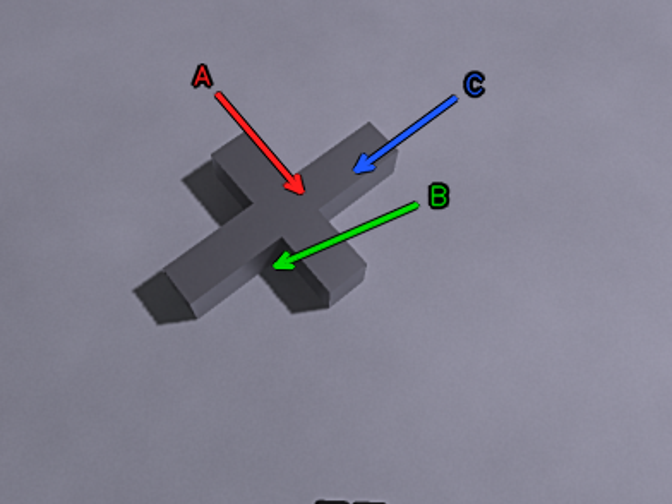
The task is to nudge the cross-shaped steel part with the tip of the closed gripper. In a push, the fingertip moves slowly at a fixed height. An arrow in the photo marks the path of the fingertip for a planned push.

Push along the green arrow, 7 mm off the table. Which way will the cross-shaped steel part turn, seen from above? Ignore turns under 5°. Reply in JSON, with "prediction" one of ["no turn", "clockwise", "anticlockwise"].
{"prediction": "clockwise"}
